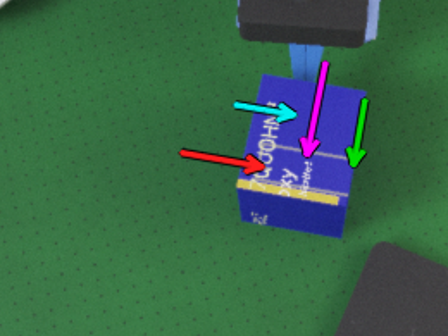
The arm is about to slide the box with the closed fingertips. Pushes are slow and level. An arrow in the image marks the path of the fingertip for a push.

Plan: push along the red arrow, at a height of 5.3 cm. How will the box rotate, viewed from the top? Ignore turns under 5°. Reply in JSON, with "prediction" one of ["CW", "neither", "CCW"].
{"prediction": "CCW"}

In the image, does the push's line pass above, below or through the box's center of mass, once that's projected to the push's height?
Below it
